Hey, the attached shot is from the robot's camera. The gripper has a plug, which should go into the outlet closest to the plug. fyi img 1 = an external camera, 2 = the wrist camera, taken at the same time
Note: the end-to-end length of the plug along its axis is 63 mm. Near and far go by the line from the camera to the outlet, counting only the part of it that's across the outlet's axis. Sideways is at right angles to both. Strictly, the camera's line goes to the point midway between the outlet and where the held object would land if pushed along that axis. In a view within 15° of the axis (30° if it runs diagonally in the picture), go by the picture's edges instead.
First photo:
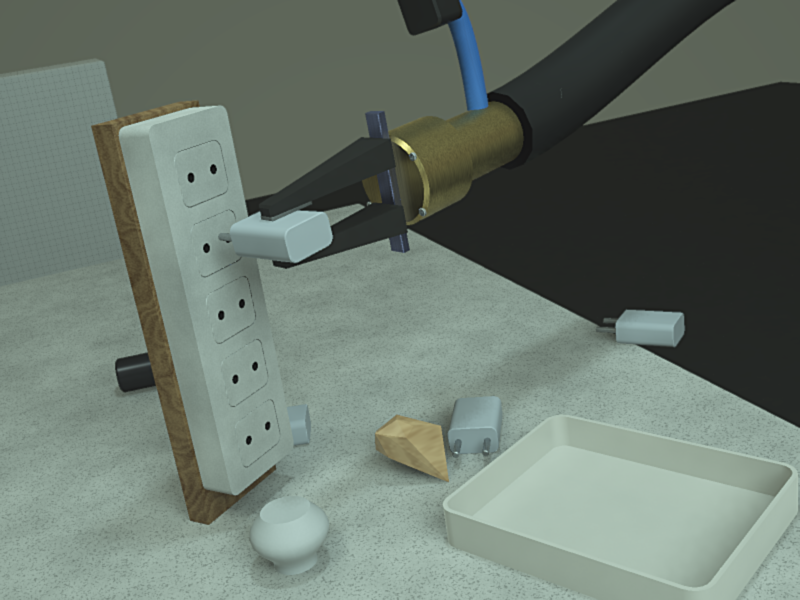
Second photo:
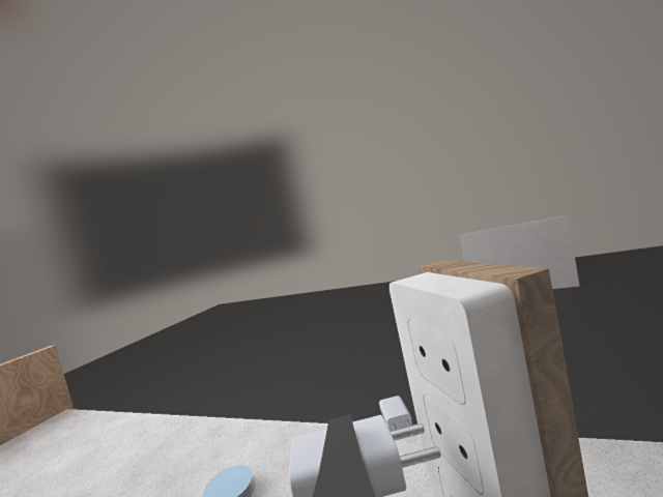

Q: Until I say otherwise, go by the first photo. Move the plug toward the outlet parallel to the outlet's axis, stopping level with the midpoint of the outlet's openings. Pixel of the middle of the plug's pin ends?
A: (218, 230)
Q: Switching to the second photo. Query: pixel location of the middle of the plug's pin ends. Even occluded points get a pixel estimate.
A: (430, 439)
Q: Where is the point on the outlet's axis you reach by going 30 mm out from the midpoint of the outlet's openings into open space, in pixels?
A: (393, 464)
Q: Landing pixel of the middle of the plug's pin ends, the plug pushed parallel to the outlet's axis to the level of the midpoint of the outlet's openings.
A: (451, 430)
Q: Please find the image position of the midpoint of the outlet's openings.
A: (450, 439)
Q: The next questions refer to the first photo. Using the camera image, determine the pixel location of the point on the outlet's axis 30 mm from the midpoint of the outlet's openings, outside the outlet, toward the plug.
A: (258, 244)
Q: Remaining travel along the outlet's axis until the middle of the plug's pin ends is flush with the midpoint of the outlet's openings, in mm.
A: 11.1 mm
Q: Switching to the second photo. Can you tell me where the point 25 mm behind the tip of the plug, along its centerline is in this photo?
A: (378, 452)
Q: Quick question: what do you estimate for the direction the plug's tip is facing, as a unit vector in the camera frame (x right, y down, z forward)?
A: [0.98, -0.21, 0.06]
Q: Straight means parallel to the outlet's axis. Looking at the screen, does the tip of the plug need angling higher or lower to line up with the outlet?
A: Higher
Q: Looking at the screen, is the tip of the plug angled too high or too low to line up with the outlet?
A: Too low
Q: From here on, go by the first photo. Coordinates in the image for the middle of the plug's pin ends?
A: (233, 230)
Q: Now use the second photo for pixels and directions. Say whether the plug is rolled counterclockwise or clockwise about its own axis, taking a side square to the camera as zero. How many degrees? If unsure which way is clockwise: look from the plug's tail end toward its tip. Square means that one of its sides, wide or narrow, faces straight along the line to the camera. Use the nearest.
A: 33° clockwise
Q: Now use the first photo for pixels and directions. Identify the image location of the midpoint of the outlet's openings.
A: (217, 243)
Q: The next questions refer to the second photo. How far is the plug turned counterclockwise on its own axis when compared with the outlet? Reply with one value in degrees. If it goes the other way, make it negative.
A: 4
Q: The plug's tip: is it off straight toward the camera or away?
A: Toward, by 8°.
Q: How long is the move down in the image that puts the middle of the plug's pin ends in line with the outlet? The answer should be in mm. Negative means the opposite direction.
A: 3.1
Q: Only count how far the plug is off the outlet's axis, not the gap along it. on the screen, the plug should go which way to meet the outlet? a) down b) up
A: a
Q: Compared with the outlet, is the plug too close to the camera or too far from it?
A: Too close
